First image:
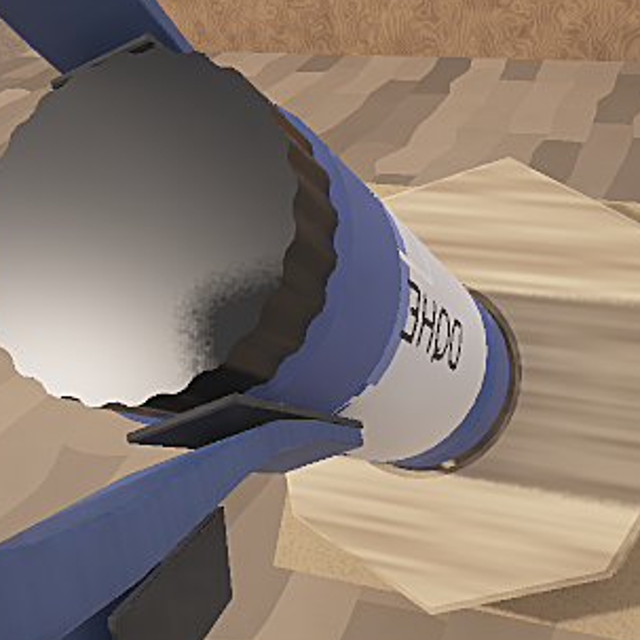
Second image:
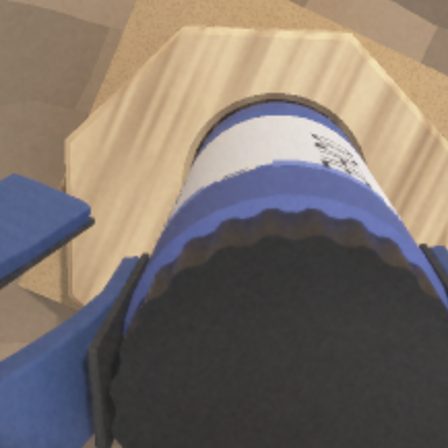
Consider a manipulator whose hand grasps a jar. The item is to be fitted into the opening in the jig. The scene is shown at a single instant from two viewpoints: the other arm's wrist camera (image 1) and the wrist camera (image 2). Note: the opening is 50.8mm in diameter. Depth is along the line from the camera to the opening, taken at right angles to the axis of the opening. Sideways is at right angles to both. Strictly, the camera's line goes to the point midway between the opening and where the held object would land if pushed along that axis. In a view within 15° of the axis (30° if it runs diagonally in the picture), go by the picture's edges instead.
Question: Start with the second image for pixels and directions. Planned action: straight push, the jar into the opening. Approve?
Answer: Yes. It's lined up and straight, so guide it straight in.
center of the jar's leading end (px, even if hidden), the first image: (420, 374)
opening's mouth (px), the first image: (422, 376)
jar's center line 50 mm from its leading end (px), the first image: (346, 336)
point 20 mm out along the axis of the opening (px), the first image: (396, 363)
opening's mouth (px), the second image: (275, 186)
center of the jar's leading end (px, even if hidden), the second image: (277, 185)
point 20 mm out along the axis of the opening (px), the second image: (276, 204)
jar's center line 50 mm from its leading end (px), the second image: (281, 239)
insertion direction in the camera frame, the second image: [-0.02, -0.20, 0.98]
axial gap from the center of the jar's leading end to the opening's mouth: 0 mm
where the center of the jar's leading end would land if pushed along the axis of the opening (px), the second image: (277, 185)
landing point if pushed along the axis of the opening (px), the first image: (420, 375)
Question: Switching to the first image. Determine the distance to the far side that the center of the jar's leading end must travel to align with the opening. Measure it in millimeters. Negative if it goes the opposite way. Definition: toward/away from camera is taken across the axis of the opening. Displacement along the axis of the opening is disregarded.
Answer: 0
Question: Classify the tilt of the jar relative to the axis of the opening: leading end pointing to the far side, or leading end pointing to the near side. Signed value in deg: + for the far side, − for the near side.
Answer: 0
